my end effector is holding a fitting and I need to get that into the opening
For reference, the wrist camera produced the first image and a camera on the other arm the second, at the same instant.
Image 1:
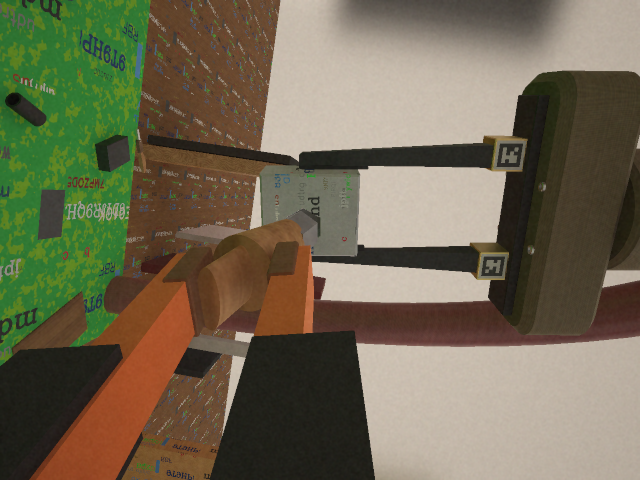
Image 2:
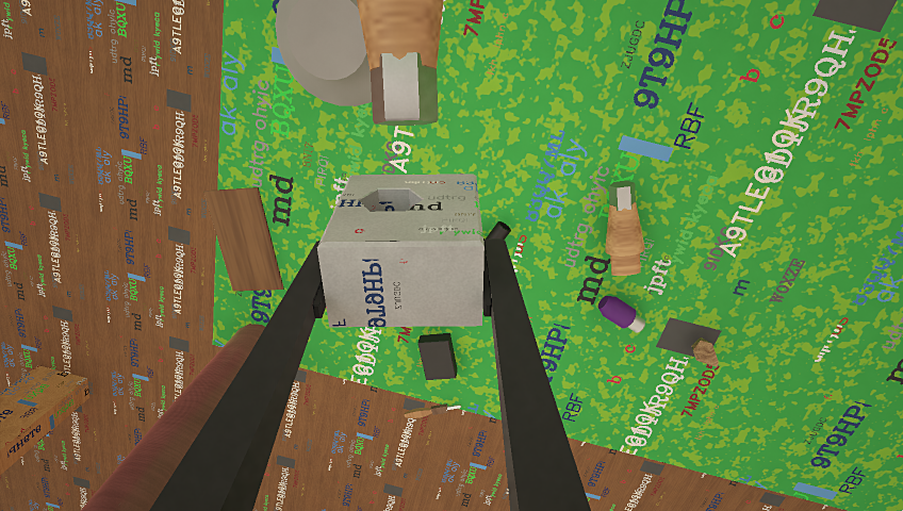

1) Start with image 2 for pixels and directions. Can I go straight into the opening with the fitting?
Not yet. Swing the fitting's back end 21° towards the camera, pivoting on its tip. Shift the fitting 5.9 mm left and 0.9 mm away from the camera. Then push it straight in.
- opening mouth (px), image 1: (303, 226)
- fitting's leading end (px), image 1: (301, 229)
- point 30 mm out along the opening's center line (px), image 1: (300, 246)
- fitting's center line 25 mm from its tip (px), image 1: (277, 247)
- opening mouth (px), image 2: (390, 199)
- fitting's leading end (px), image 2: (405, 123)
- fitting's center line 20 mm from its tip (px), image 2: (402, 51)
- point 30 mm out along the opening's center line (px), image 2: (383, 102)
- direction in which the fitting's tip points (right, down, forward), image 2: [0.03, 0.99, 0.15]
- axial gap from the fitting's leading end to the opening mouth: 24.0 mm
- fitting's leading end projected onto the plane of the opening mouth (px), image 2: (409, 199)
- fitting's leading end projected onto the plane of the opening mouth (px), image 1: (303, 215)
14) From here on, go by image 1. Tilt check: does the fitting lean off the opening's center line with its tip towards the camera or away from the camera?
towards
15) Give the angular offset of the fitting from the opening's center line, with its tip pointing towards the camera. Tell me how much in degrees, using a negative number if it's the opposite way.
4
